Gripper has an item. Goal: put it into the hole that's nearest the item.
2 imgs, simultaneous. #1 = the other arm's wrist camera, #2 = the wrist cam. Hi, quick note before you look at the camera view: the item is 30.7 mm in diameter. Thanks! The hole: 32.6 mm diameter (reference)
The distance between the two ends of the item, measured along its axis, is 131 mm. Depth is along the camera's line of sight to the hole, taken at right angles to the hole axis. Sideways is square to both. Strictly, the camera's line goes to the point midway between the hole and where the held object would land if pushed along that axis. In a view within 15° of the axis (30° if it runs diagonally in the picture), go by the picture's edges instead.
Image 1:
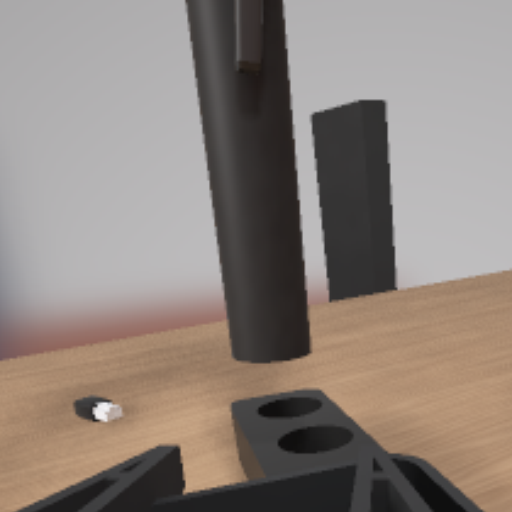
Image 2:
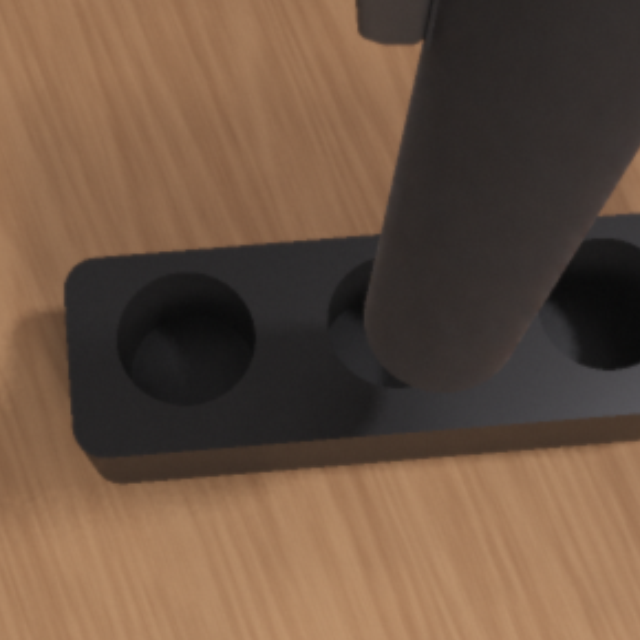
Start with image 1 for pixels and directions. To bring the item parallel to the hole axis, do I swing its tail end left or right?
Left
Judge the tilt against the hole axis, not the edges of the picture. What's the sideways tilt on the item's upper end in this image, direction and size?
Right, 2°
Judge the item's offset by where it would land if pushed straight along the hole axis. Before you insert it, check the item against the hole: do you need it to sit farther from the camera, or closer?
Farther
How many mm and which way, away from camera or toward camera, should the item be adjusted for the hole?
5 mm away from the camera.
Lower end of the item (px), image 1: (272, 353)
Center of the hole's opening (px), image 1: (315, 438)
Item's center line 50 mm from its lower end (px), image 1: (257, 216)
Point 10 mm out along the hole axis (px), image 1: (312, 416)
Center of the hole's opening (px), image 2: (396, 320)
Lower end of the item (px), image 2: (441, 318)
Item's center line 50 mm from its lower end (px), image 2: (491, 196)
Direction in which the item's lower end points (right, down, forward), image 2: [0.01, 0.19, 0.98]
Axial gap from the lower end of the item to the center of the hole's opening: 40 mm
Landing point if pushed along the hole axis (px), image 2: (414, 376)
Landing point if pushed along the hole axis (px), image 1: (285, 447)
